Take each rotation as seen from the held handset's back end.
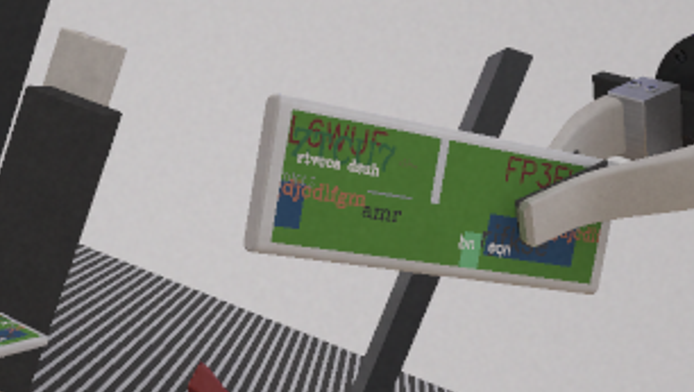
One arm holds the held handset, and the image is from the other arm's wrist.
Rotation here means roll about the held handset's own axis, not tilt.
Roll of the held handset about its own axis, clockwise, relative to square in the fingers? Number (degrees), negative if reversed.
+12

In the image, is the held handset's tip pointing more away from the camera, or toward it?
Toward

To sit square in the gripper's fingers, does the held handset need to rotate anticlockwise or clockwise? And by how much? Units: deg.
12° anticlockwise
